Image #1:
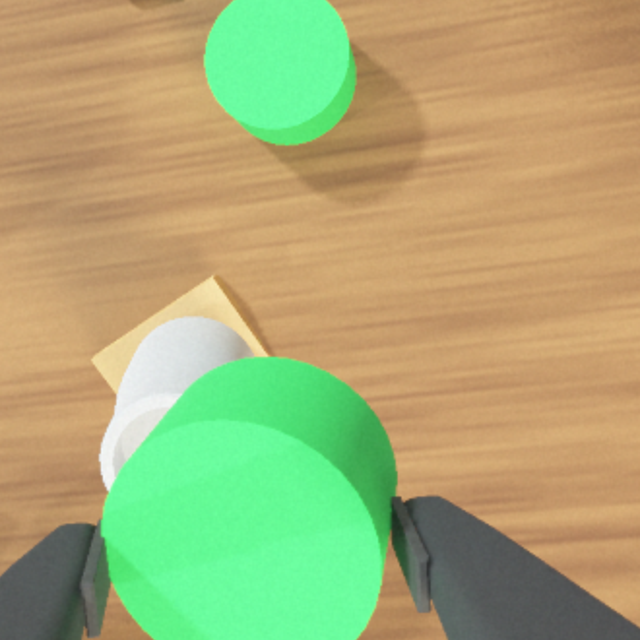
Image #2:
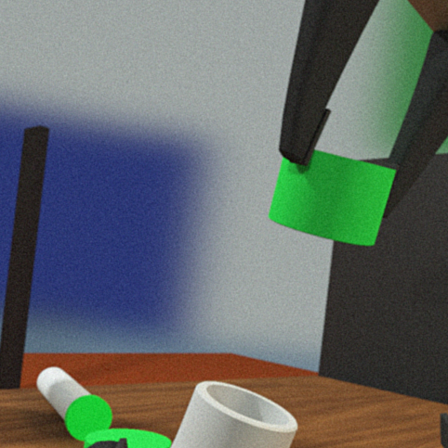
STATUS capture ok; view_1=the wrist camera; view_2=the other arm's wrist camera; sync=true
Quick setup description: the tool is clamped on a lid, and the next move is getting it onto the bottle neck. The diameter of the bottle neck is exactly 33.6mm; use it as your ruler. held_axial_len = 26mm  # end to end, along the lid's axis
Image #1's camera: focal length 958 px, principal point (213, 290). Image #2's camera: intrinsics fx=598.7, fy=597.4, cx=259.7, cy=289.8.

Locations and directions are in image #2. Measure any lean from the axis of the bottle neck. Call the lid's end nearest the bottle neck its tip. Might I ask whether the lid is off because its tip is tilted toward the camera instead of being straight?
No
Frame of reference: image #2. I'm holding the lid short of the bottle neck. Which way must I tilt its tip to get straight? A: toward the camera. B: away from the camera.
A
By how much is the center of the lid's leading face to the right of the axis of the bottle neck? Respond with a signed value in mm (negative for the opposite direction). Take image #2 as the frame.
+0.8
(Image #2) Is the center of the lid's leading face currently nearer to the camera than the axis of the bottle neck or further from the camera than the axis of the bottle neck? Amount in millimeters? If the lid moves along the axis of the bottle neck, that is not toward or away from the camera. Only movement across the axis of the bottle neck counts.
33.5 mm further
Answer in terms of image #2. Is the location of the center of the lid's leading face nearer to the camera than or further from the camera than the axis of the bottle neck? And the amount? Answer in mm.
33.5 mm further
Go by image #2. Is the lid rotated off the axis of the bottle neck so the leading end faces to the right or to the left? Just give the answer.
Right
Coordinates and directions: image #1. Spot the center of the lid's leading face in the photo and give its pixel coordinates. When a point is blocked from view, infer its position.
(275, 470)
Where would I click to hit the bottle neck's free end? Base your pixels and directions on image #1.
(172, 464)
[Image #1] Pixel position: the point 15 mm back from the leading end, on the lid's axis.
(254, 514)
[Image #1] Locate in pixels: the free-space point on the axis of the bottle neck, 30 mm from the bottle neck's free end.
(156, 523)
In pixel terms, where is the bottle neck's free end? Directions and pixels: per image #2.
(247, 403)
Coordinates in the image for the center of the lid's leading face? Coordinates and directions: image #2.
(320, 230)
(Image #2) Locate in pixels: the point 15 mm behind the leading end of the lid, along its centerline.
(331, 189)
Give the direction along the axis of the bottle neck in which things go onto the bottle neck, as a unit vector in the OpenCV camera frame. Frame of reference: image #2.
[-0.37, 0.93, 0.08]
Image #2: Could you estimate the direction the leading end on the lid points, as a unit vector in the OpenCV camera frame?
[-0.24, 0.94, 0.23]
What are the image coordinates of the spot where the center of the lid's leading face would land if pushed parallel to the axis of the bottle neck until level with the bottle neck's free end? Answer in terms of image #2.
(259, 382)
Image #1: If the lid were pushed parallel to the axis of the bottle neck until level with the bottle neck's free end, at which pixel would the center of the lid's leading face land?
(275, 363)
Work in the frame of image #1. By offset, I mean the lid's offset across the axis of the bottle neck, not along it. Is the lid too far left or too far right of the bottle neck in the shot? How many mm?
Right, 19.3 mm
